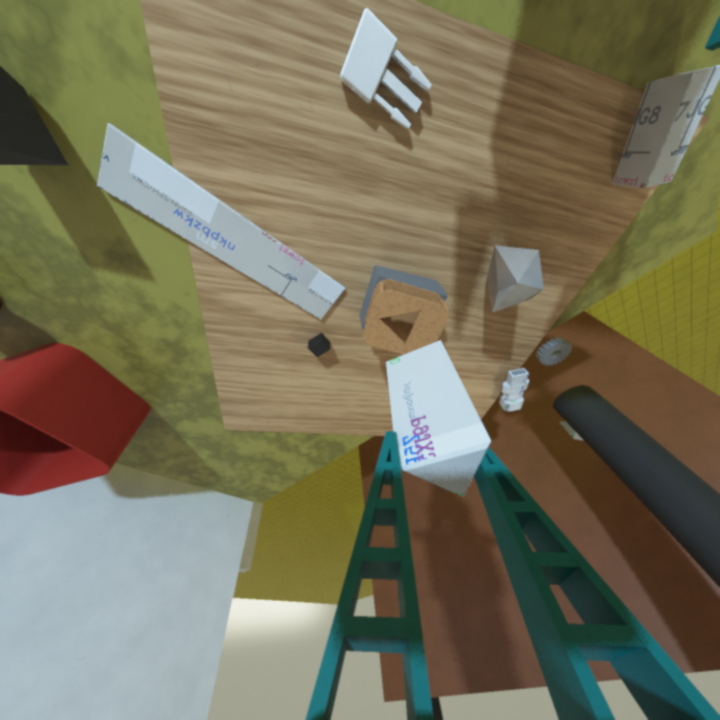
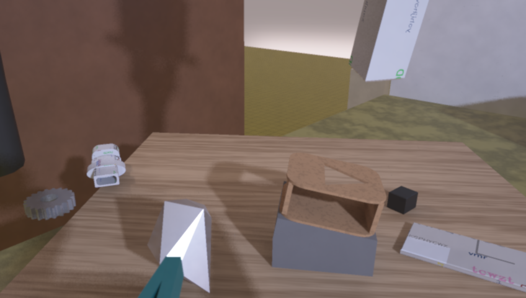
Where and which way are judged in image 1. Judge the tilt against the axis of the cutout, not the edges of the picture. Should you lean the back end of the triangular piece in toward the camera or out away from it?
away
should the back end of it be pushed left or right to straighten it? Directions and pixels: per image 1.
left
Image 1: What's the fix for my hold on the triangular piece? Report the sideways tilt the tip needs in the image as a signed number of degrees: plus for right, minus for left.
3°
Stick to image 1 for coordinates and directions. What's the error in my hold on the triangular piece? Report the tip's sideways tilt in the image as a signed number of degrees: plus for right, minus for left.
-3°
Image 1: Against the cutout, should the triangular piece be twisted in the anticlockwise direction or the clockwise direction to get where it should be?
clockwise
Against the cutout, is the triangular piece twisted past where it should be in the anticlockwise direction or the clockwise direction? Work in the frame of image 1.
anticlockwise
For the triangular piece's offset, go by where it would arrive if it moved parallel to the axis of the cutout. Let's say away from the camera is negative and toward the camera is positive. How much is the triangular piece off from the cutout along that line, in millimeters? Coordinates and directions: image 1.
+12.0 mm
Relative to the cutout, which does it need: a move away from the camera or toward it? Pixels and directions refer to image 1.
away
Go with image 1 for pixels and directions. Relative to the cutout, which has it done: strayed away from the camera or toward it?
toward
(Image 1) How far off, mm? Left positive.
-6.8 mm
